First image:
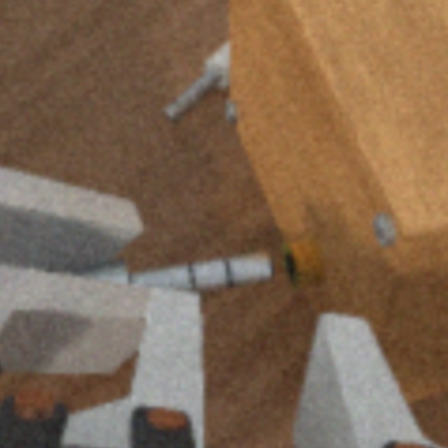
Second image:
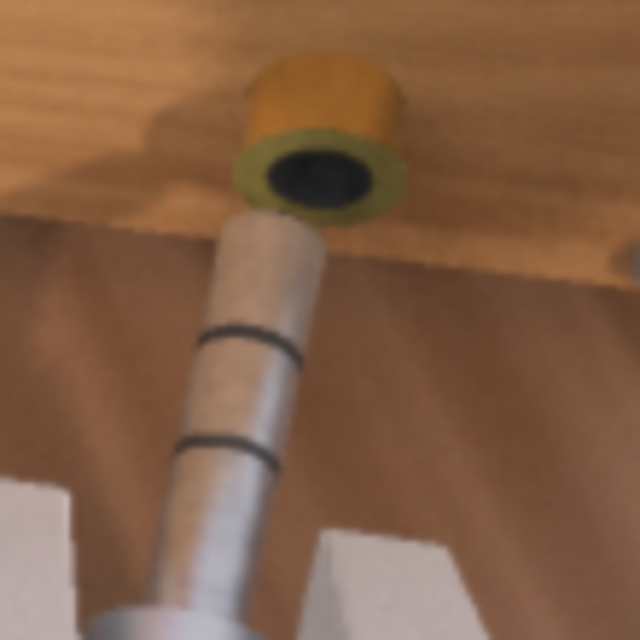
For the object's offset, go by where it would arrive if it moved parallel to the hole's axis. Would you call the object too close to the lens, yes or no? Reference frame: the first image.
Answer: No

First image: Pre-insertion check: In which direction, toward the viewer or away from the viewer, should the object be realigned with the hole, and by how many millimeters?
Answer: Toward the viewer, 2.5 mm

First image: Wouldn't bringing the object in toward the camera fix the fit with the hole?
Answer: Yes

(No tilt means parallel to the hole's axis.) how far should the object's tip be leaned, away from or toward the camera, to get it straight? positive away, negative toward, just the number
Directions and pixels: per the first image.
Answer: +3°

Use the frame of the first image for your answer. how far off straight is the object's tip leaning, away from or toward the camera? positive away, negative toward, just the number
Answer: -3°

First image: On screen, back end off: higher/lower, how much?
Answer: Higher, 6°

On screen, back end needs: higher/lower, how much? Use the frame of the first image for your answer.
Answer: Lower, 6°

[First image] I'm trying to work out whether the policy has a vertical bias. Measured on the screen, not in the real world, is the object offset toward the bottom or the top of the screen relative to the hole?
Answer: Top

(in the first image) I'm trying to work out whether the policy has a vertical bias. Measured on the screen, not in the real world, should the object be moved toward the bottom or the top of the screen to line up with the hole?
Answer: Bottom

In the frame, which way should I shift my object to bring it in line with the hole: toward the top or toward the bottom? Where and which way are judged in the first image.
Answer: bottom
